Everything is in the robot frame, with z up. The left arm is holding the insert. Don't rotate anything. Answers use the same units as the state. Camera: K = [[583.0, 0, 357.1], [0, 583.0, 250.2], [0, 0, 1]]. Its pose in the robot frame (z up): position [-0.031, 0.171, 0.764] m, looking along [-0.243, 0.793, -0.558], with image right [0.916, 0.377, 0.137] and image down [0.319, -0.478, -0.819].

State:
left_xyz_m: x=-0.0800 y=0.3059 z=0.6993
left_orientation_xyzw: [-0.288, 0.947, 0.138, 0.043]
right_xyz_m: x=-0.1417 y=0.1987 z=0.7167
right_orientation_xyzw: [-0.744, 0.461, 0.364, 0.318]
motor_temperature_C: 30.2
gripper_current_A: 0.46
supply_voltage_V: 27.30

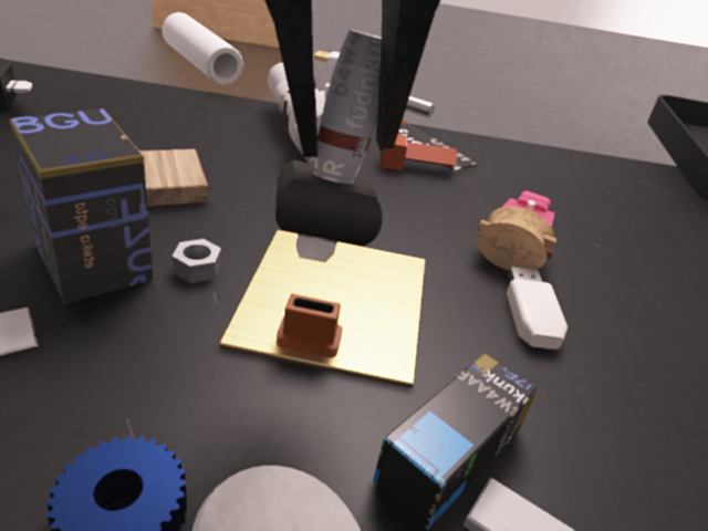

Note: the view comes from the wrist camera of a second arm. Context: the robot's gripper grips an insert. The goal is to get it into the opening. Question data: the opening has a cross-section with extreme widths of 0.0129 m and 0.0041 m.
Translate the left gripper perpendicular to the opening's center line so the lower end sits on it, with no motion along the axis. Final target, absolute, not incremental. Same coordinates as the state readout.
x=-0.0828 y=0.3184 z=0.6993
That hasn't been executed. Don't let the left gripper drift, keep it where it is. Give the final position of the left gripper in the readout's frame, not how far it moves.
x=-0.0800 y=0.3059 z=0.6993
